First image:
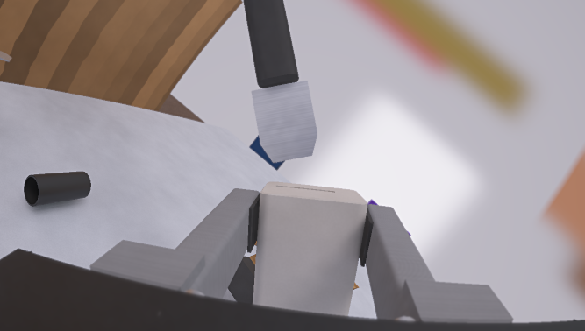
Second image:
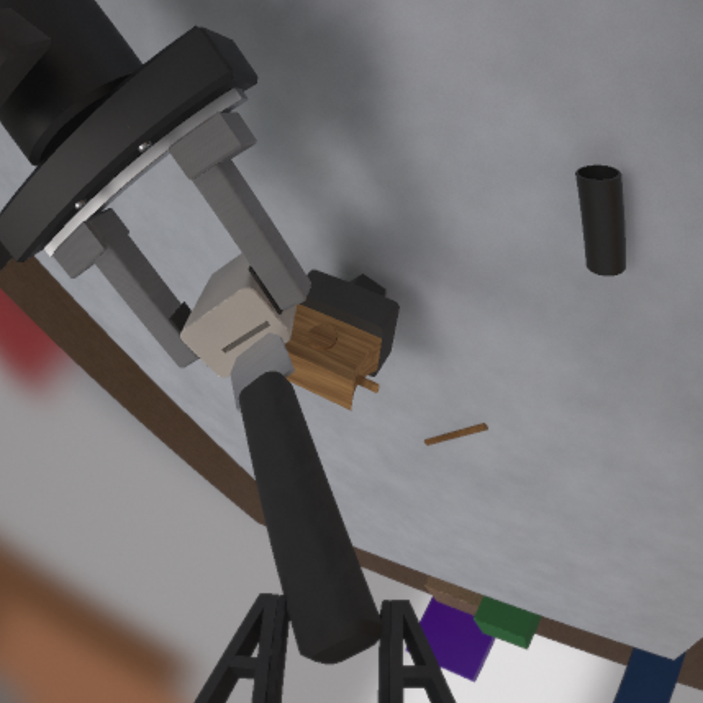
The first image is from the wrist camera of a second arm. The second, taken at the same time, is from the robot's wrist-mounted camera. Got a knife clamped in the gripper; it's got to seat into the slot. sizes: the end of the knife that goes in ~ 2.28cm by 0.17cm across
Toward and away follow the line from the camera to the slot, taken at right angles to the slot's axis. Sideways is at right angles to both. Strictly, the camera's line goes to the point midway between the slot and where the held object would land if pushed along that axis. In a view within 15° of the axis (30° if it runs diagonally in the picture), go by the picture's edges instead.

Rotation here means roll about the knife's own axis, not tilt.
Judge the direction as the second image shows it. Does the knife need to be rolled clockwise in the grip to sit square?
Yes
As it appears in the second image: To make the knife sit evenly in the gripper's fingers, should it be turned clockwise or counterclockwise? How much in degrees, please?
Clockwise, 32°
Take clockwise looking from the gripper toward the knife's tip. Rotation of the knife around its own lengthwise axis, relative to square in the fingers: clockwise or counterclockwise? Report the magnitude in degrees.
Counterclockwise, 32°
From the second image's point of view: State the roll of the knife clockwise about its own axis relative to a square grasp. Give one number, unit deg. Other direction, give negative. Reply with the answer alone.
-32
